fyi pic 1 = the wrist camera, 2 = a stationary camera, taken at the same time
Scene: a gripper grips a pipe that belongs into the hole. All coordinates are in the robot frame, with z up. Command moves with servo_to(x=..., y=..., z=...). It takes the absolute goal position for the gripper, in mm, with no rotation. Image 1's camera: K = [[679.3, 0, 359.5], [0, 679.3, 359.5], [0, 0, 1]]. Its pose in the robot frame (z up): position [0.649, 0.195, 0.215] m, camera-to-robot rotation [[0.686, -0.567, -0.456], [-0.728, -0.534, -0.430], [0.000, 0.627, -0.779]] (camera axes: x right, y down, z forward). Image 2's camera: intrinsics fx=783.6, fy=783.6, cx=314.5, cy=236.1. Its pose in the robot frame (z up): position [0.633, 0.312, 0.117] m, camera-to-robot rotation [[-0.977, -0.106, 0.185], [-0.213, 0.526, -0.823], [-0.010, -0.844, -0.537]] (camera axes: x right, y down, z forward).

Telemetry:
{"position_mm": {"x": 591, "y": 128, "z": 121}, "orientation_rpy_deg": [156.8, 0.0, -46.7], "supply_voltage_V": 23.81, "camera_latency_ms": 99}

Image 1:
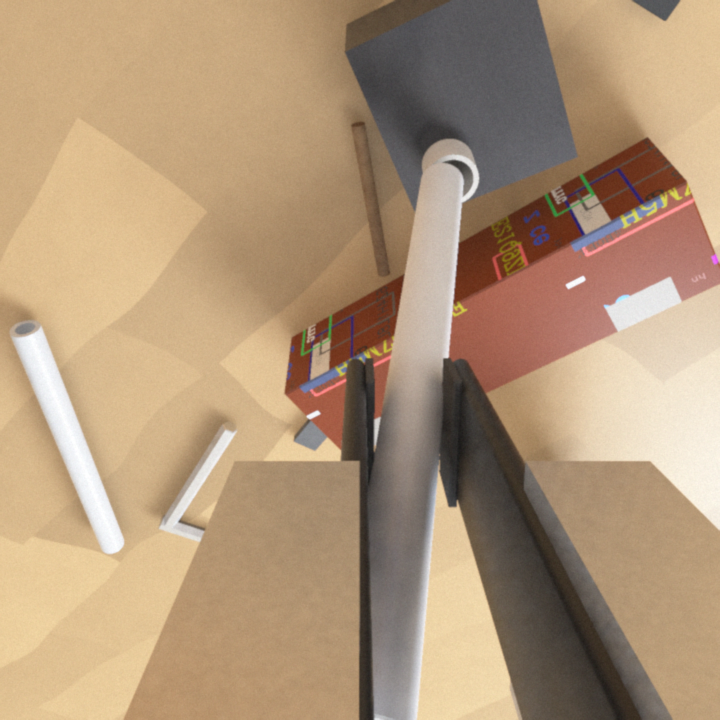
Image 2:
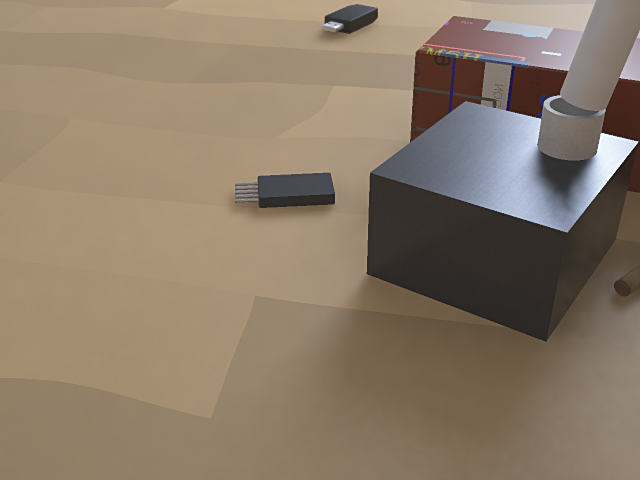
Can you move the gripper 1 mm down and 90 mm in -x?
servo_to(x=501, y=128, z=120)
